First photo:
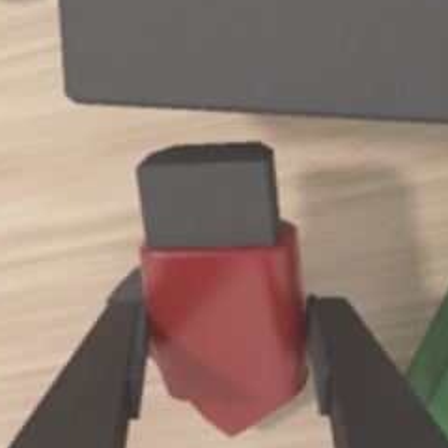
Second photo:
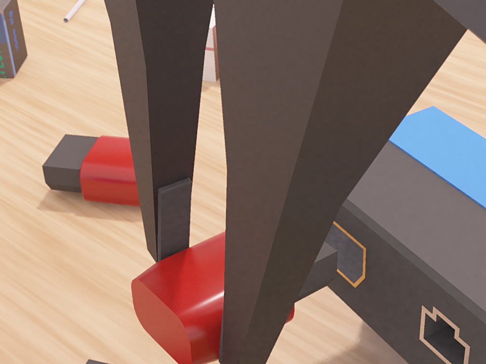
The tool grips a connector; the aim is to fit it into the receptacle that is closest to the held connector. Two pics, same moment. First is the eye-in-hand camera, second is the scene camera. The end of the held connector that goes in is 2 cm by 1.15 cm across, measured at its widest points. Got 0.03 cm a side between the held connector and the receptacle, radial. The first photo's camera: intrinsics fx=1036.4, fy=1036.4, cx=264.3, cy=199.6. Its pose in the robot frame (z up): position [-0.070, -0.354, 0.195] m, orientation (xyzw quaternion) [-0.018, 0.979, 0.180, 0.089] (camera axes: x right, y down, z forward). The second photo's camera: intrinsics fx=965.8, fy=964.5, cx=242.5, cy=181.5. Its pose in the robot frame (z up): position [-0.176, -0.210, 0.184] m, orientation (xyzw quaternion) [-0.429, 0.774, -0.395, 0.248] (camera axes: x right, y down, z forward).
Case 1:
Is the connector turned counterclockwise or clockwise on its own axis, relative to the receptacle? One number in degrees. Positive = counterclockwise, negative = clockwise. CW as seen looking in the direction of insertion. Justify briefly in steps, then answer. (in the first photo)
Across its tip, its midline runs from [145, 155] to [272, 150]
Matched to the receptacle, that would run from [145, 155] to [272, 149]
So it's rolled about 0°
Final answer: 0
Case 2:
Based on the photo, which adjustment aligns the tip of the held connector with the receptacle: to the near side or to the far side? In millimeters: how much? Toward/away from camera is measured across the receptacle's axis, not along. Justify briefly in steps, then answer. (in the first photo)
The first photo: tip at [208, 152], receptacle at [201, 86]
The second photo: tip at [308, 249], receptacle at [336, 246]
Let g be the gap along the axis, d the offset away from the first photo's camera, and s the offset to the right in the first photo
s ≈ 0.8 mm
In the first photo it looks 10.0 mm out along the axis: 0.97 g - 0.25 d = 10.0
In the second photo it looks 6.1 mm out along the axis: 0.89 g + 0.39 d - 0.24 s = 6.1
Solving: g = 9.1 mm, d = -4.7 mm
Final answer: far side, 4.7 mm
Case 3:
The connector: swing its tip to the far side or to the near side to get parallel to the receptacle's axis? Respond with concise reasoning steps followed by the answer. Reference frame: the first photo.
Tip at [208, 152]
30 mm back along its center line: [229, 330]
If it were straight, that would be at [211, 327]
The difference has a component of 4.2 px to the near side
At about 2.9 px/mm, that's 4.2 / 2.9 = 1.4 mm
Its tail end leans asin(1.4 / 30) = 3° that way, so its tip points to the far side
Final answer: near side
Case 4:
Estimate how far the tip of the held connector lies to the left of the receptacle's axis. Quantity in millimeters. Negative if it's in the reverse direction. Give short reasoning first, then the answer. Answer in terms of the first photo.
Tip at [208, 152], receptacle at [201, 86]
Gap along the axis ≈ 9.1 mm
Pushed straight in, it lands at [207, 95]
Its miss has a component of 5.2 px right
Scale that way ≈ 6.59 px/mm
Offset = 5.2 / 6.59 = 0.8 mm
Final answer: -0.8
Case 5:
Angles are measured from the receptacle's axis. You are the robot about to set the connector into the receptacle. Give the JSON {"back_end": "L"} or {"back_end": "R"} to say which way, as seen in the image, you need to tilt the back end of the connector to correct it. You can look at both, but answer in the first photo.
{"back_end": "L"}
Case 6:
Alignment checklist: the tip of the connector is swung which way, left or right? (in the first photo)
left
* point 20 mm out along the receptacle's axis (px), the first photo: [204, 207]
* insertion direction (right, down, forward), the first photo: [0.00, -0.93, -0.36]
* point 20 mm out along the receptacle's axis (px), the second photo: [262, 277]
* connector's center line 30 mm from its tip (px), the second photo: [197, 304]
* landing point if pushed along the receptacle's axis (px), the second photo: [341, 235]
